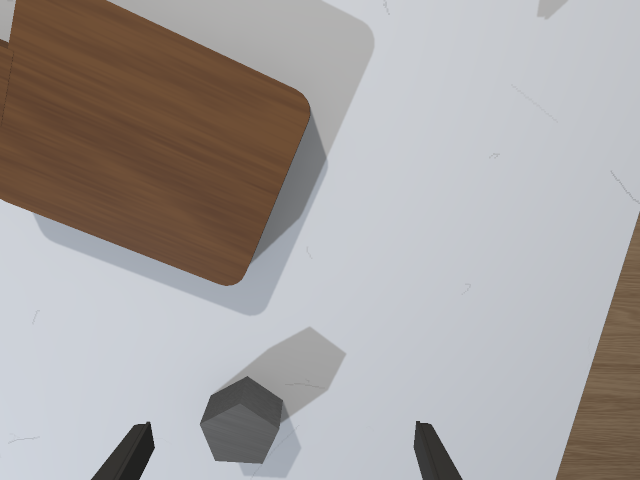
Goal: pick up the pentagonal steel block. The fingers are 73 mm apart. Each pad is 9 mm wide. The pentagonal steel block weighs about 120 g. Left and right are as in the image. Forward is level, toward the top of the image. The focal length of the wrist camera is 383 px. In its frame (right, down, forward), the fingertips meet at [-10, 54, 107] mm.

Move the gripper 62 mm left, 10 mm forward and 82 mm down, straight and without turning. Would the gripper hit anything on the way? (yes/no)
yes

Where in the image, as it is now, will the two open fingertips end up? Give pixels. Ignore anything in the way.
[91, 279] and [244, 278]

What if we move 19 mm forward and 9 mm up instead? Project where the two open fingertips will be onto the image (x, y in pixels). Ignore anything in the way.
[126, 405] and [429, 404]

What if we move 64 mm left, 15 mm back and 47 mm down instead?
[47, 372] and [226, 371]

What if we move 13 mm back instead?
[159, 470] and [411, 470]

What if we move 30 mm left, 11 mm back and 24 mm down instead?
[99, 405] and [309, 404]
